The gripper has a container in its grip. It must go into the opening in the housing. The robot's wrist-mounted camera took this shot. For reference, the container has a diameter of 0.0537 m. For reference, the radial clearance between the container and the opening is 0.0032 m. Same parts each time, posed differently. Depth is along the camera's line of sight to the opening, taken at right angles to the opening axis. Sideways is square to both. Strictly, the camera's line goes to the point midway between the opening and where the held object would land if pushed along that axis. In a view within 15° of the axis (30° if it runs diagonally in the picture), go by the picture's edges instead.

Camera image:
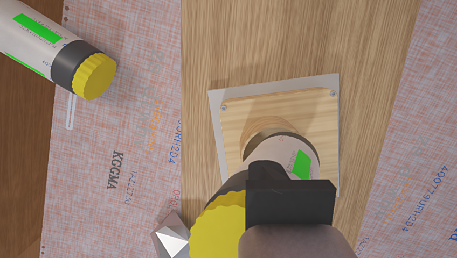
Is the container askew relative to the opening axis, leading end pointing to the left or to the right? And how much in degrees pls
Right, 17 degrees
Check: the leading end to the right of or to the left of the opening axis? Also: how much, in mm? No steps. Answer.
Right, 8 mm
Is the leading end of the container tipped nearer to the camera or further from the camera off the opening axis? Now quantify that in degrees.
Further, 12 degrees
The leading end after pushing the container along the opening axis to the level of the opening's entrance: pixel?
(282, 155)
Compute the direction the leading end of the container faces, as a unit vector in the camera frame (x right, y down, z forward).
[0.37, -0.22, 0.90]

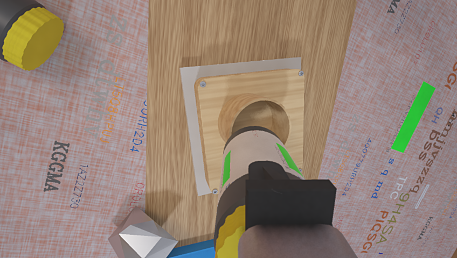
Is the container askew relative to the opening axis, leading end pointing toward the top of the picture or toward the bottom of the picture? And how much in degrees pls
Up, 12 degrees
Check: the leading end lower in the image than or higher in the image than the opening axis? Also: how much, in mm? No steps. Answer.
Lower, 21 mm
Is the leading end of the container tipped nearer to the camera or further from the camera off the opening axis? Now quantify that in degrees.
Further, 14 degrees
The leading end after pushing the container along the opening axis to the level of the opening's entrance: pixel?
(247, 148)
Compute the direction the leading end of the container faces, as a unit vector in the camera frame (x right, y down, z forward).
[0.02, -0.28, 0.96]

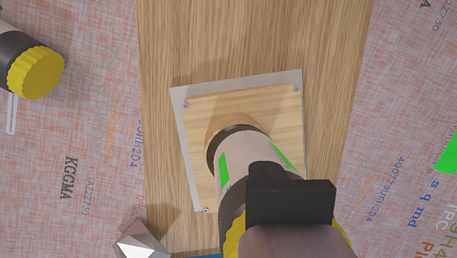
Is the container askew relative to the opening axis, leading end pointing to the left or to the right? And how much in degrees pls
0 degrees
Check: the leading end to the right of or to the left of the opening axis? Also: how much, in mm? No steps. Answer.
Right, 4 mm
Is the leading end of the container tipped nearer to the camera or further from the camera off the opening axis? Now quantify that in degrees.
0 degrees
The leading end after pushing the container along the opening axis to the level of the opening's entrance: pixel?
(243, 154)
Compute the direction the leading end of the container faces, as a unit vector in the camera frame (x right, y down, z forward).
[-0.09, -0.28, 0.96]

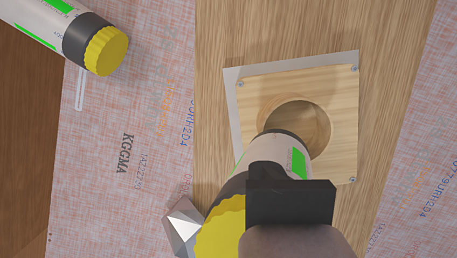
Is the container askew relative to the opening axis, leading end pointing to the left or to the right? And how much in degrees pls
Right, 15 degrees
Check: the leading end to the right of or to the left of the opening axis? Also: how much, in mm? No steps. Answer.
Left, 18 mm
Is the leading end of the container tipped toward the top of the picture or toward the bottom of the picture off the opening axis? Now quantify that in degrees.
Down, 1 degree
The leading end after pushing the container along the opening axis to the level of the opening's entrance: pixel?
(275, 153)
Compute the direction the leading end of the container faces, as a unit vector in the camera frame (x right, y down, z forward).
[0.28, -0.25, 0.93]

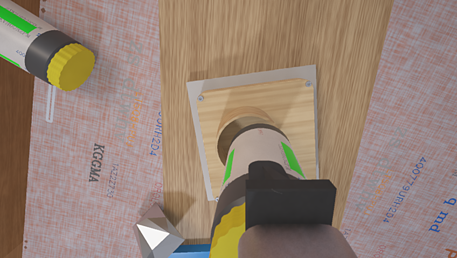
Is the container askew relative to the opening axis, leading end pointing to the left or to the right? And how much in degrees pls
Right, 5 degrees
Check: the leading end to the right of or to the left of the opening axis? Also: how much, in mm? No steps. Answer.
Right, 8 mm
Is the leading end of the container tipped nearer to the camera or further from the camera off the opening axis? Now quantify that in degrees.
0 degrees
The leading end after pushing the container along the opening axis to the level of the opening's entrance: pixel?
(258, 147)
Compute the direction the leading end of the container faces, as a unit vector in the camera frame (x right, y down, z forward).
[0.09, -0.30, 0.95]

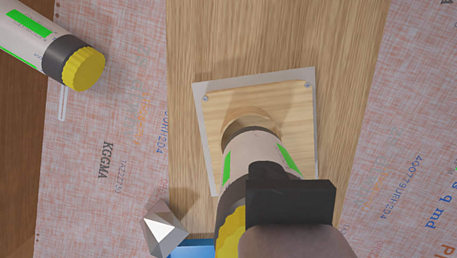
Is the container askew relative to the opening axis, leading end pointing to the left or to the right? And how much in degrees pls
0 degrees
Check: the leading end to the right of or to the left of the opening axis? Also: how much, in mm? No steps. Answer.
0 mm
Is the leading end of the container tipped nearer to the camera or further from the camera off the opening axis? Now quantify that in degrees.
0 degrees
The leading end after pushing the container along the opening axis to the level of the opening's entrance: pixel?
(251, 145)
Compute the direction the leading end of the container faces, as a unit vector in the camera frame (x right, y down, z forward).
[0.02, -0.28, 0.96]

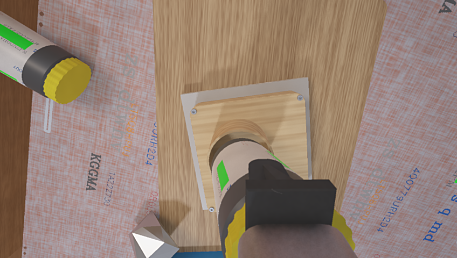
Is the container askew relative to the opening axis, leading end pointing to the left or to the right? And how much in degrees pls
Left, 9 degrees
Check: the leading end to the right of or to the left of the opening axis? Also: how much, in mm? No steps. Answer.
0 mm
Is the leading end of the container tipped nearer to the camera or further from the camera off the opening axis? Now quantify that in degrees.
Further, 7 degrees
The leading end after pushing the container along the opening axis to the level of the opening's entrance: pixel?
(240, 161)
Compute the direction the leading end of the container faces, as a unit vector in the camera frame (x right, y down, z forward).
[-0.12, -0.14, 0.98]
